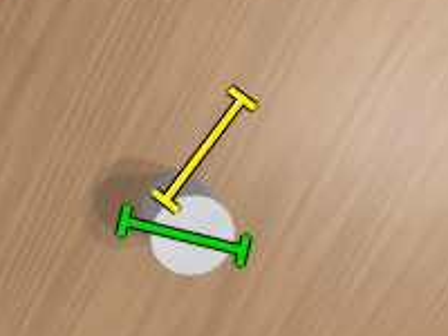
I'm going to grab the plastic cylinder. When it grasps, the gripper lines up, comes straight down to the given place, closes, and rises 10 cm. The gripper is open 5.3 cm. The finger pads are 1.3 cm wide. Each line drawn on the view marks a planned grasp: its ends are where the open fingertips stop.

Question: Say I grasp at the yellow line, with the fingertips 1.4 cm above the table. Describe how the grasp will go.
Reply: A finger hits the plastic cylinder on the way in.
